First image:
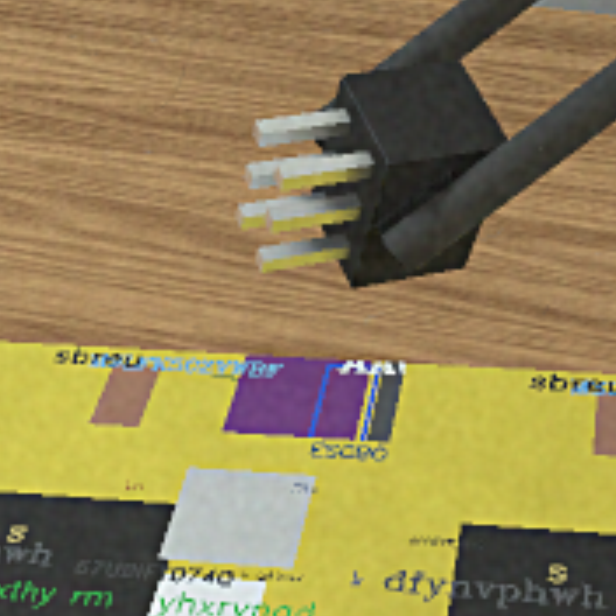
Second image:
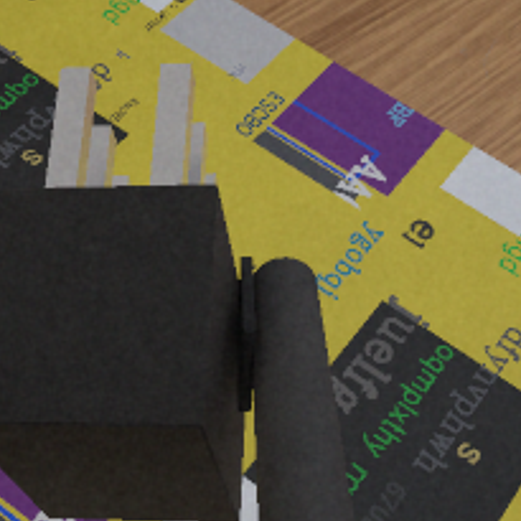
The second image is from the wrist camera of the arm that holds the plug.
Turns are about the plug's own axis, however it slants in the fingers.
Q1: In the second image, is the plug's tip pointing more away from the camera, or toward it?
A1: Away

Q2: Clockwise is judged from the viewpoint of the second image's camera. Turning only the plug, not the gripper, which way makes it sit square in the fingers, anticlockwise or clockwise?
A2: Clockwise

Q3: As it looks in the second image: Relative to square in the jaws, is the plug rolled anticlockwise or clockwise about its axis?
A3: Anticlockwise
